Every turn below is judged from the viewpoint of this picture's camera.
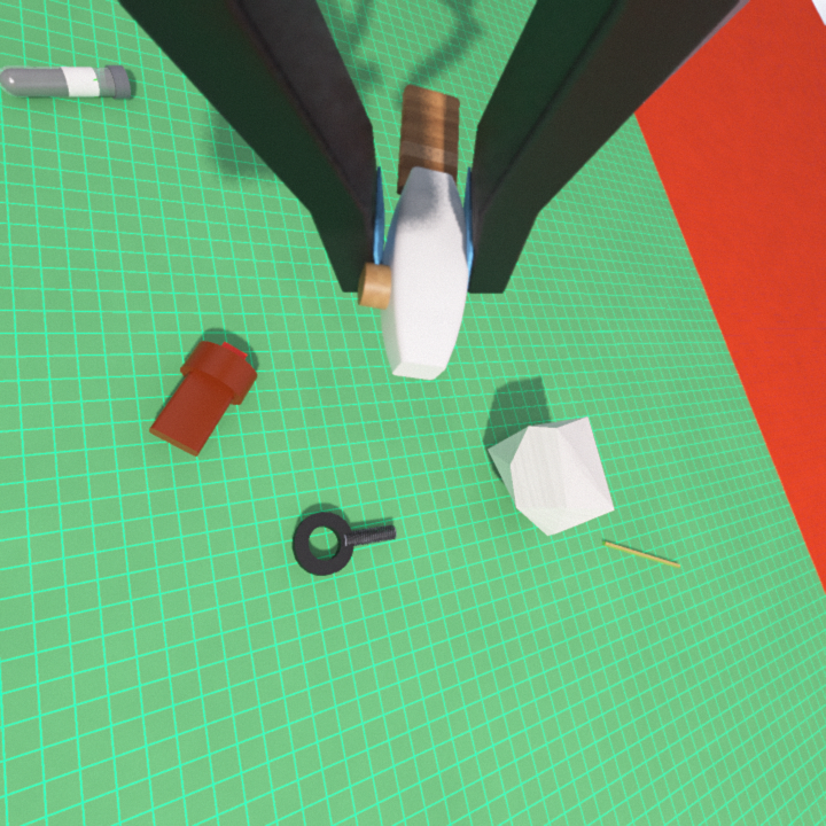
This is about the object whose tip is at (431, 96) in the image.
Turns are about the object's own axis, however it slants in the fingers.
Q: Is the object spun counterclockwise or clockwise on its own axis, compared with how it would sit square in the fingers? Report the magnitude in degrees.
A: Clockwise, 16.9 degrees

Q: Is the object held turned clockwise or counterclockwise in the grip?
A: Clockwise

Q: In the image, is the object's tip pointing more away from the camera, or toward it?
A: Away
